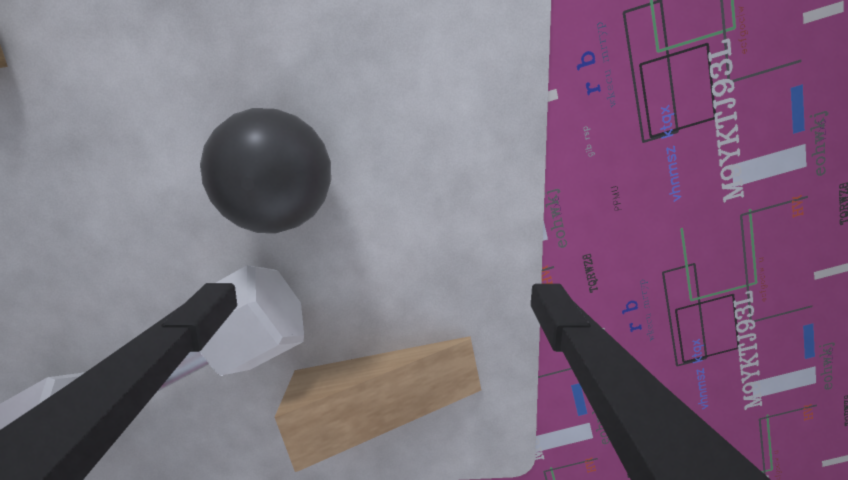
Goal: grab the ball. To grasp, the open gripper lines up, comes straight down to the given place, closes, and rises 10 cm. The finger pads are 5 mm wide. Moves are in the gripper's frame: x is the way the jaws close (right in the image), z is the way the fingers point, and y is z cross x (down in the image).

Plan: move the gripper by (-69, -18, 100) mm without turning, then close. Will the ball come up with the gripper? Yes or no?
Yes

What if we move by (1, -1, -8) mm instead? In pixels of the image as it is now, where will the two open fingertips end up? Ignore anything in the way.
(229, 305) and (540, 305)

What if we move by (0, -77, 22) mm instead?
(233, 18) and (534, 21)

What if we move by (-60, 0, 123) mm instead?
(208, 199) and (369, 199)

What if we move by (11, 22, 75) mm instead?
(326, 270) and (514, 270)

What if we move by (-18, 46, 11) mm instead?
(209, 403) and (460, 403)

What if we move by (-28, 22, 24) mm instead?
(188, 321) and (432, 322)

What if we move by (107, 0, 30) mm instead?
(567, 260) and (808, 261)

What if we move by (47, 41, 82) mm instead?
(403, 300) and (580, 300)
